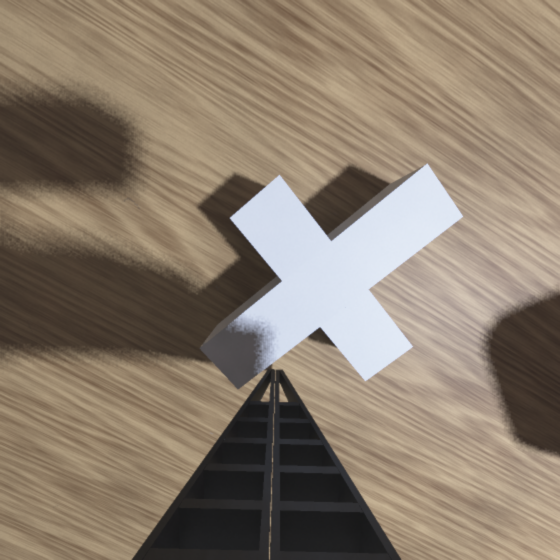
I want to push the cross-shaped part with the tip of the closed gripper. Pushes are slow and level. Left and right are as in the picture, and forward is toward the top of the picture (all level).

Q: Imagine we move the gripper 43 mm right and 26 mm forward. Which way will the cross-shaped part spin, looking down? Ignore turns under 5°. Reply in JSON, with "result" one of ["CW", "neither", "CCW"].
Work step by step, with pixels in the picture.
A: The push goes from (275, 374) to (368, 323).
In the picture, it goes mostly right.
The center of mass is at (319, 279).
The push's line passes below the center of mass.
Pushing right, below the center of mass, turns it counterclockwise.
Answer: {"result": "CCW"}
